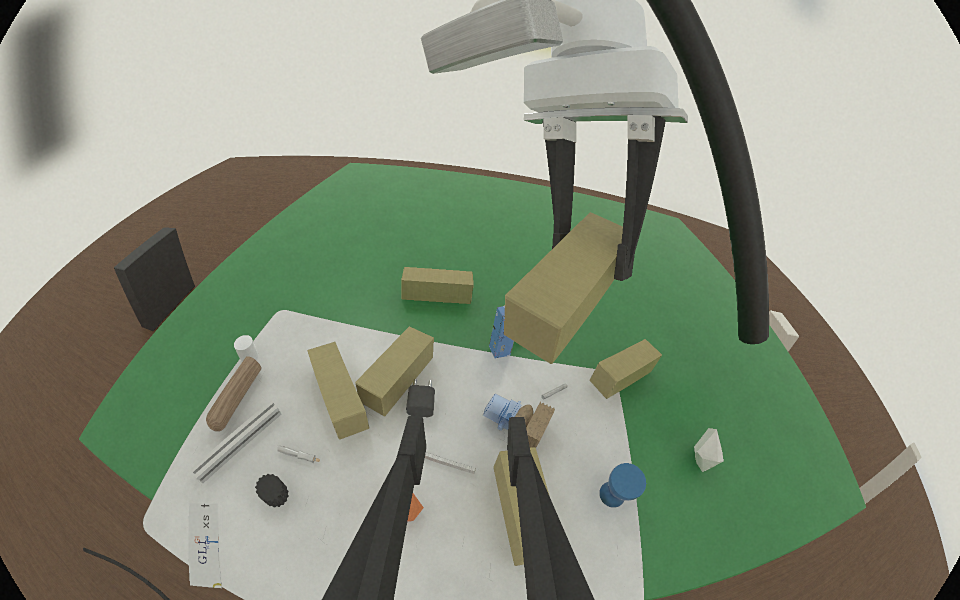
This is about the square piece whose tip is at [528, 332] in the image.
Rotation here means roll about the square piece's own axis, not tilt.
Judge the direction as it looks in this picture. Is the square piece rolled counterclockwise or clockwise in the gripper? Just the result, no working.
clockwise

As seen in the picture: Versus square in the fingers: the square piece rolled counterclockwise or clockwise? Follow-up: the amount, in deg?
clockwise, 18°

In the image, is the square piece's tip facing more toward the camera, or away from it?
toward

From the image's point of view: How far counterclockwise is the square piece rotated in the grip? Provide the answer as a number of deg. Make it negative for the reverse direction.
-18

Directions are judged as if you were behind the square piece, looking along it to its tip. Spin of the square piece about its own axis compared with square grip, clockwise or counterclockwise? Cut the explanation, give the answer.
counterclockwise
